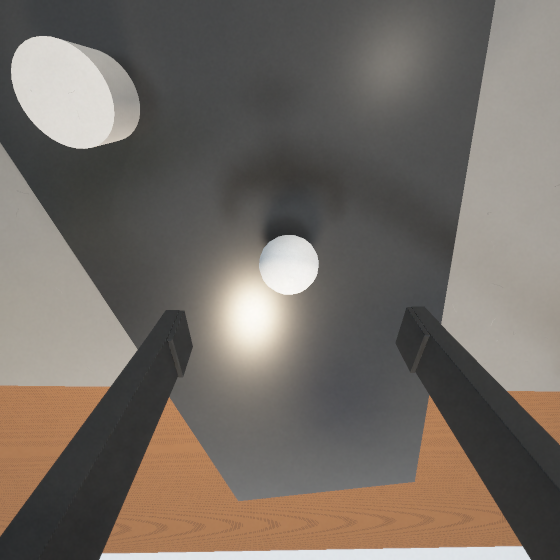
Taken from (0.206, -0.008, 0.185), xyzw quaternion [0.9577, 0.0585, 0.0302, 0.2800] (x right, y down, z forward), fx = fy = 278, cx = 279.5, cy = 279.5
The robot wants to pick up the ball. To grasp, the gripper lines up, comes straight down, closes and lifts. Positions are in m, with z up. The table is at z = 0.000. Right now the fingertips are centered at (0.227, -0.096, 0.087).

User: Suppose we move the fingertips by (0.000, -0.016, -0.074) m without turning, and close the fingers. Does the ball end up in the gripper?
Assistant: Yes.
